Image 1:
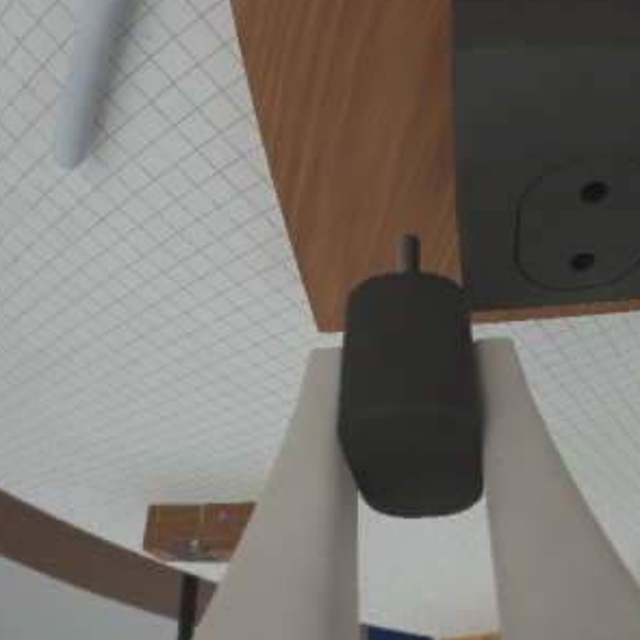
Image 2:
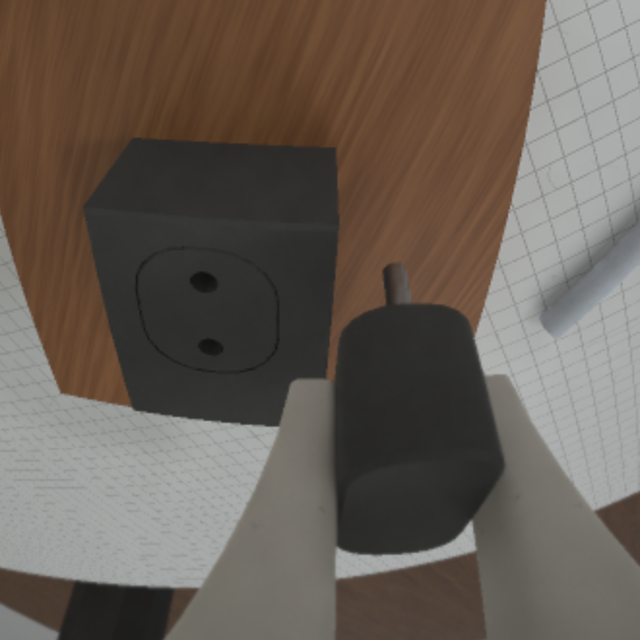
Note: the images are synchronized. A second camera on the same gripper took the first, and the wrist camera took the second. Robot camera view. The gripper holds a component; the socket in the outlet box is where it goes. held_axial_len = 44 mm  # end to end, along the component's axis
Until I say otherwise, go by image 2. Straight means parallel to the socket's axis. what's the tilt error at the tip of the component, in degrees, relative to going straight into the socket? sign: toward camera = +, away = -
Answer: +3°
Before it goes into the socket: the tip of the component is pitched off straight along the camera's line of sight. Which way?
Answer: Toward the lens
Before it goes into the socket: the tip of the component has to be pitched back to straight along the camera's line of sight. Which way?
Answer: Away from the lens
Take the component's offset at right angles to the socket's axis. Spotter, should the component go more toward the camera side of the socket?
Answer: No
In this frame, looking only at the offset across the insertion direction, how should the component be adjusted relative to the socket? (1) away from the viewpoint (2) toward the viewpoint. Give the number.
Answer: 1
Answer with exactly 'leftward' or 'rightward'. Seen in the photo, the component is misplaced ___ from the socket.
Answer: rightward
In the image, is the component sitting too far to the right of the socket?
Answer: Yes
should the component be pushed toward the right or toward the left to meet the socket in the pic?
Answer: toward the left
